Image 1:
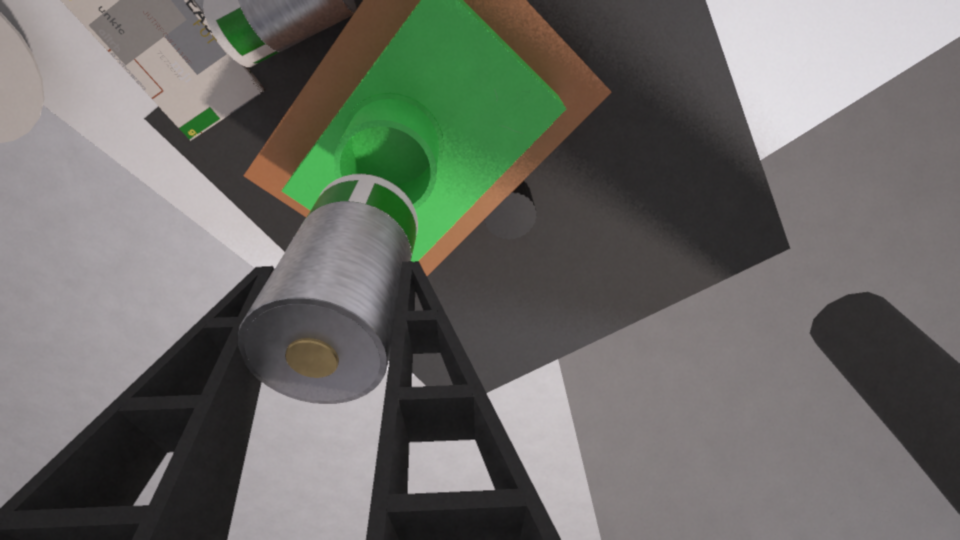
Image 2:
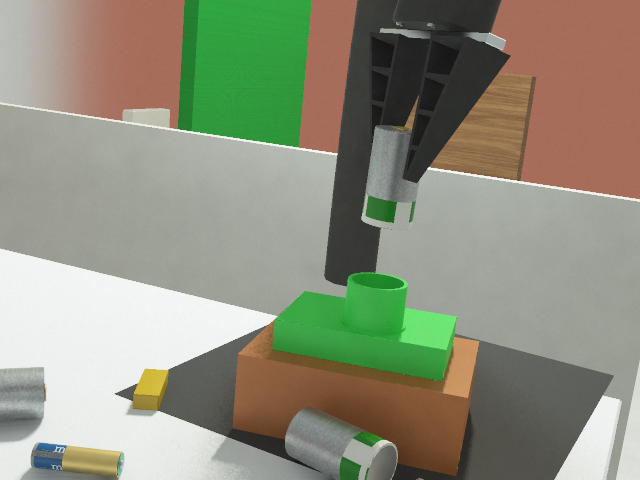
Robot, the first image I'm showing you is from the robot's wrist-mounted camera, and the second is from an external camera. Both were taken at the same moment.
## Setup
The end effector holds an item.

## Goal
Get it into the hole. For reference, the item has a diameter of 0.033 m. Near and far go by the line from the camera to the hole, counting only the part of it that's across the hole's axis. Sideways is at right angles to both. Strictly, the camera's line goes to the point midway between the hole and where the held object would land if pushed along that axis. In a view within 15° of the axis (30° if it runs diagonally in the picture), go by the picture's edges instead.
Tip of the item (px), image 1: [367, 221]
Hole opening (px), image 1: [385, 170]
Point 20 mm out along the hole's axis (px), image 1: [378, 193]
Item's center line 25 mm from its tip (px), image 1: [349, 264]
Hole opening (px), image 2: [377, 281]
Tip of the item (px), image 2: [386, 222]
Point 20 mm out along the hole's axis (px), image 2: [381, 251]
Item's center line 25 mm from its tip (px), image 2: [392, 185]
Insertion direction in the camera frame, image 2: [-0.10, 0.97, 0.23]
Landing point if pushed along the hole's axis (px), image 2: [379, 281]
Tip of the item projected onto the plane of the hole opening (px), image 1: [382, 172]

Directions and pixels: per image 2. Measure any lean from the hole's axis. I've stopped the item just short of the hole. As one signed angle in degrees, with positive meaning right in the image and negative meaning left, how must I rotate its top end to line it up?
-2.3°

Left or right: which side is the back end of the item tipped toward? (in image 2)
Right

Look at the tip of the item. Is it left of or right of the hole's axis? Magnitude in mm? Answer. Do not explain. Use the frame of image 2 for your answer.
1.2 mm right

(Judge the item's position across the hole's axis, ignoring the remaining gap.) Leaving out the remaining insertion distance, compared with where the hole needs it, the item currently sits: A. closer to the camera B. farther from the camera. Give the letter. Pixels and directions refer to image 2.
A

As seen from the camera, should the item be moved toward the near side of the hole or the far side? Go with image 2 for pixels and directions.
far

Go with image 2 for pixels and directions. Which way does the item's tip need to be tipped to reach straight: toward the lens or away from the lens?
Toward the lens, by 1.9°.

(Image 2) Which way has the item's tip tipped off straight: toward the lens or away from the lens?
Away from the lens, by 1.9°.
